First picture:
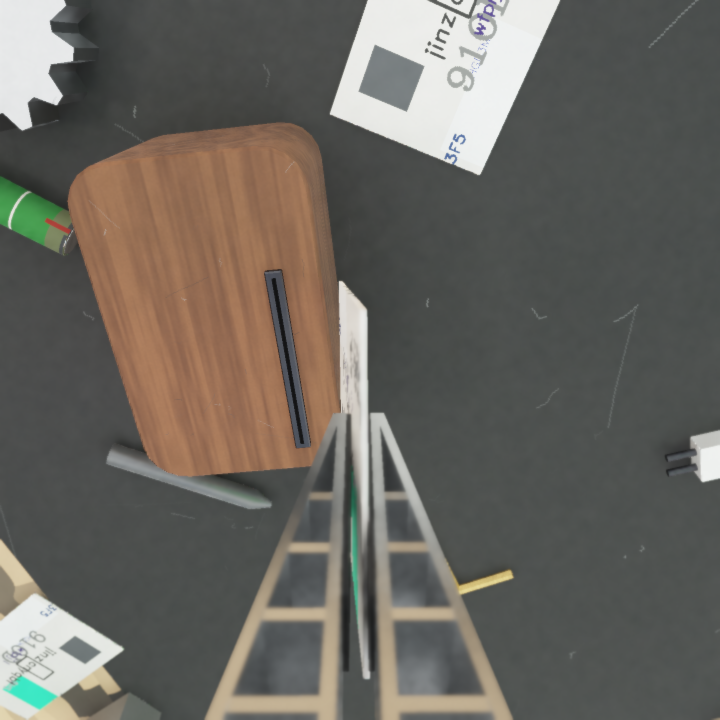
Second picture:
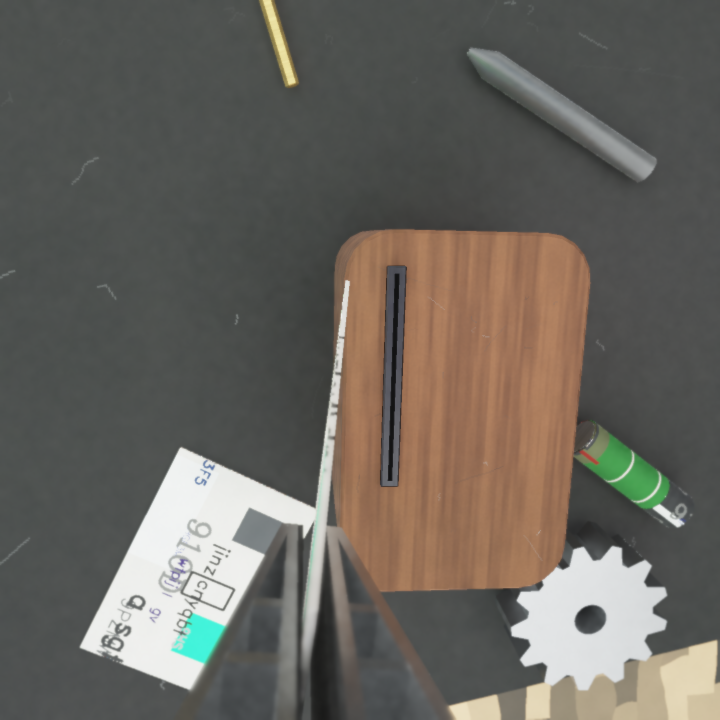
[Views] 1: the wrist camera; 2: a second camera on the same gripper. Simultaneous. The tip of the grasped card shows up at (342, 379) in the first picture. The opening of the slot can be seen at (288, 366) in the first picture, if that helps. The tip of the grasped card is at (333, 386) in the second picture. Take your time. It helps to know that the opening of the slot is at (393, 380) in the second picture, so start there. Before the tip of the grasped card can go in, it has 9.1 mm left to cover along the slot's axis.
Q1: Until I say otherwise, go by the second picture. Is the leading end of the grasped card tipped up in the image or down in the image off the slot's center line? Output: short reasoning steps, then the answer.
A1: Leading end at (333, 386)
50 mm back along its center line: (315, 540)
If it were straight, that would be at (346, 463)
The difference has a component of 81.8 px down in the image
At about 5.76 px/mm, that's 81.8 / 5.76 = 14.2 mm
Its rear end leans asin(14.2 / 50) = 16° that way, so its leading end points up in the image
Answer: Up
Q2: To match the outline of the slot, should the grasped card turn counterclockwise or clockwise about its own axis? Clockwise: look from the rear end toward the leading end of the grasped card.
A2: Counterclockwise
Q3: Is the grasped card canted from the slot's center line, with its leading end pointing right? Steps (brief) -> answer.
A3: Leading end at (333, 386)
50 mm back along its center line: (315, 540)
If it were straight, that would be at (346, 463)
The difference has a component of 31.2 px left
At about 6.18 px/mm, that's 31.2 / 6.18 = 5.0 mm
Its rear end leans asin(5.0 / 50) = 6° that way, so its leading end points right
Answer: Yes
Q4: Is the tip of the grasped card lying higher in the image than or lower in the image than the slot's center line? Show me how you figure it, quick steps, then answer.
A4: Leading end at (333, 386), slot at (393, 380)
Gap along the axis ≈ 9.1 mm
Pushed straight in, it lands at (332, 377)
Its miss has a component of 4.6 px up in the image
Scale that way ≈ 3.84 px/mm
Offset = 4.6 / 3.84 = 1.2 mm
Answer: Higher
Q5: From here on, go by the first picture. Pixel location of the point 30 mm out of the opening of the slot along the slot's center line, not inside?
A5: (276, 423)
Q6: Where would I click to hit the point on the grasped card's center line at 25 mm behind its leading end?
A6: (345, 400)
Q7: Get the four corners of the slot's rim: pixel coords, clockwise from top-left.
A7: (271, 282), (276, 281), (303, 440), (299, 441)
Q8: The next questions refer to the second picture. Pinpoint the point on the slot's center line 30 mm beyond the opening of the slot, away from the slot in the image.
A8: (413, 415)
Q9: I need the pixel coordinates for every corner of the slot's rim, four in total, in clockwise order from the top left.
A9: (394, 277), (399, 278), (392, 477), (387, 477)
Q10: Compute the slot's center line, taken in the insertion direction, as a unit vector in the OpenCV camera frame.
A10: [-0.08, -0.20, 0.98]
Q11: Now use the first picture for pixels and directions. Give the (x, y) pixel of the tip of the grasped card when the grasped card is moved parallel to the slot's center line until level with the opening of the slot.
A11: (342, 364)
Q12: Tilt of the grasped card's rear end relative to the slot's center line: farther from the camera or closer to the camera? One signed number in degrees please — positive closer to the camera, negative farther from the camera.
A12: 18
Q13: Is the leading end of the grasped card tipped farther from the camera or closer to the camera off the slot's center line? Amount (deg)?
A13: 18° farther
